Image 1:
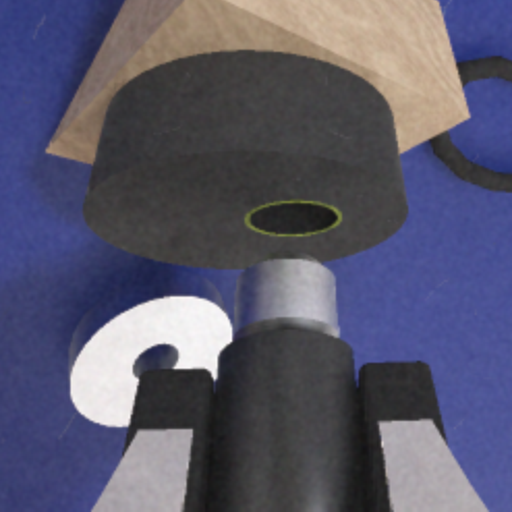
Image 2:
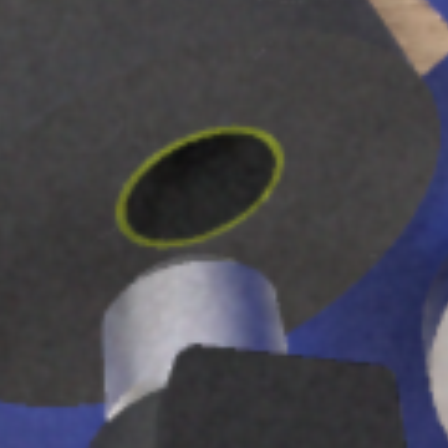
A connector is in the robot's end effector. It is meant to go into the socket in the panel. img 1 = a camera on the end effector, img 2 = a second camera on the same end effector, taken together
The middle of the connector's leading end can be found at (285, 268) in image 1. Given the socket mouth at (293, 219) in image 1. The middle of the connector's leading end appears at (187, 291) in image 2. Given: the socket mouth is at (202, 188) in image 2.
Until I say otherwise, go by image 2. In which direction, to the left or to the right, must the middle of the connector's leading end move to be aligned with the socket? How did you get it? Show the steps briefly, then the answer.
Tip at (187, 291), socket at (202, 188)
Gap along the axis ≈ 10.2 mm
Pushed straight in, it lands at (158, 205)
Its miss has a component of 47.0 px to the left
Scale that way ≈ 9.42 px/mm
Offset = 47.0 / 9.42 = 5.0 mm
=> Right
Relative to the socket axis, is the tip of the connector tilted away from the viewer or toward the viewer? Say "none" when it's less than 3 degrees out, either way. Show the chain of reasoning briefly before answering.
Tip at (187, 291)
10 mm back along its center line: (201, 394)
If it were straight, that would be at (220, 390)
The difference has a component of 3.6 px toward the viewer
At about 5.0 px/mm, that's 3.6 / 5.0 = 0.7 mm
Its rear end leans asin(0.7 / 10) = 4° that way, so its tip points away from the viewer
=> Away
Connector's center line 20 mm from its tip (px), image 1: (286, 403)
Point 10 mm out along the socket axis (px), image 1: (294, 274)
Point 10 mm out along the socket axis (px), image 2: (233, 270)
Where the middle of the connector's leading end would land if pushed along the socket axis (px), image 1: (285, 210)
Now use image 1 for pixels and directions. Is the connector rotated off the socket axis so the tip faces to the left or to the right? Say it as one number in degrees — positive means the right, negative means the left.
0
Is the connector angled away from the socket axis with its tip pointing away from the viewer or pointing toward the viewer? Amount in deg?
Away, 10 degrees
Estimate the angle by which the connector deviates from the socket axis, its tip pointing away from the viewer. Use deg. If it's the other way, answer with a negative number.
+10
